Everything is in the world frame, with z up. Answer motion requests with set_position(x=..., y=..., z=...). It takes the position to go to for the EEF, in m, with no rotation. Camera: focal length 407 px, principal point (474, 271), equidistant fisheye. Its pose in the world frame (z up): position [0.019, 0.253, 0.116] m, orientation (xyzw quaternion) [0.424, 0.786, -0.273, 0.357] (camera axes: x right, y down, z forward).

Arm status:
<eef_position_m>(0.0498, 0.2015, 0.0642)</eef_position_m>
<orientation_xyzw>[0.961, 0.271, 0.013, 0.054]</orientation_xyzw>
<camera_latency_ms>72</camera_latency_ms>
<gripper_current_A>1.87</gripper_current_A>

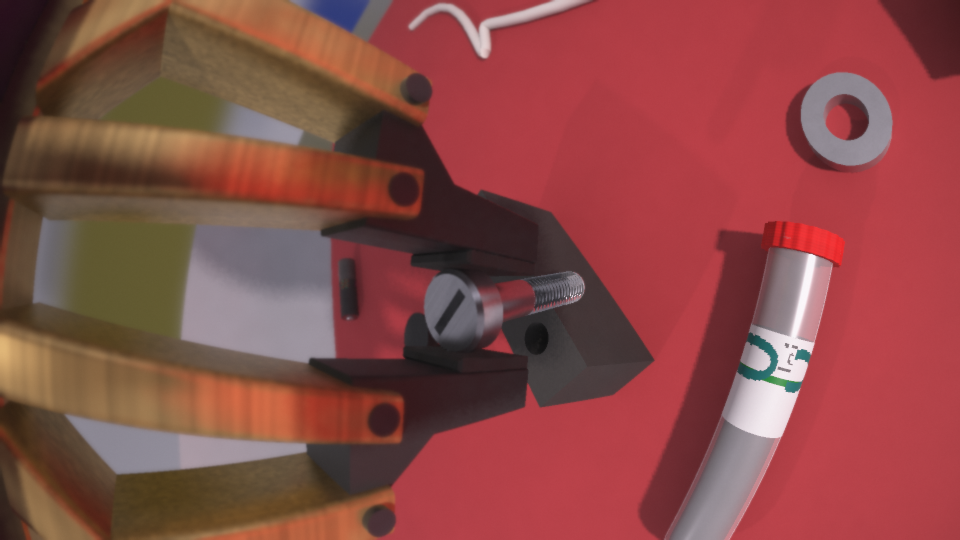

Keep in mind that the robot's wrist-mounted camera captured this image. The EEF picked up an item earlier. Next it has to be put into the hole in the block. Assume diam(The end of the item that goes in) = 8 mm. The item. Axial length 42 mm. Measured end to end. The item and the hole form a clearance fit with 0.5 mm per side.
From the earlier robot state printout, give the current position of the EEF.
(0.0498, 0.2015, 0.0642)

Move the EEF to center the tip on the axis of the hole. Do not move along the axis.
set_position(x=0.0680, y=0.1985, z=0.0642)
